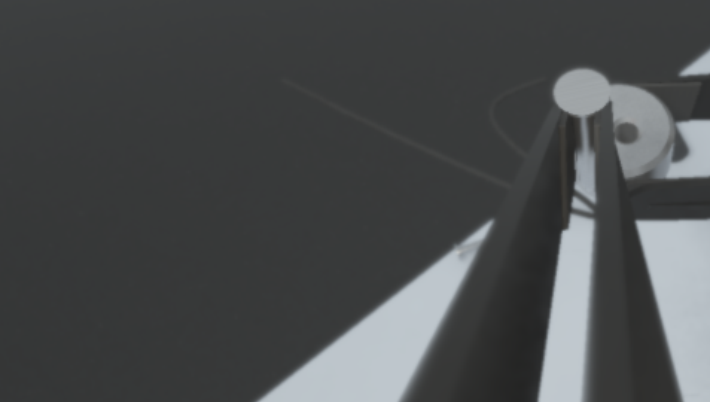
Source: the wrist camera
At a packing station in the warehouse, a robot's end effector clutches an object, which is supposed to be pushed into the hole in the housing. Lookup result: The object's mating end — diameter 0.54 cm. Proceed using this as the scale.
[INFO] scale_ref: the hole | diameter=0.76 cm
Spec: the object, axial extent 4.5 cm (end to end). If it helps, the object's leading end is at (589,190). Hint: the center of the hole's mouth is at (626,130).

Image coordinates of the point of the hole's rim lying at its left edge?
(614,130)
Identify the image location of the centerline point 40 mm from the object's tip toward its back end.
(583,105)
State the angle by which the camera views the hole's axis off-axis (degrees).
32°
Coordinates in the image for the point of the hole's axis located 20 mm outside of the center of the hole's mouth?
(627,91)
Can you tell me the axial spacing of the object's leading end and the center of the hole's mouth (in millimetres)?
10.7 mm
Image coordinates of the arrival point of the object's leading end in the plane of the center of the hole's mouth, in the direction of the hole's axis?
(590,208)
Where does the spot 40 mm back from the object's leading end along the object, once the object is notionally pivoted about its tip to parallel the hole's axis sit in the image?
(583,105)
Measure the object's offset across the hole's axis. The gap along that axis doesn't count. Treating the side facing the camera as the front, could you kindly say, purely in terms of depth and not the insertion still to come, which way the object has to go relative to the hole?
Toward the back
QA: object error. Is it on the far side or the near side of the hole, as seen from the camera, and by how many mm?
Near side, 25.6 mm
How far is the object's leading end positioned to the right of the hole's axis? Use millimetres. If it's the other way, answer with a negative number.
-10.9
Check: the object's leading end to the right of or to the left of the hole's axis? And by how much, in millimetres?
left, 10.9 mm
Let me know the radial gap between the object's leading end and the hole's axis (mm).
27.9 mm
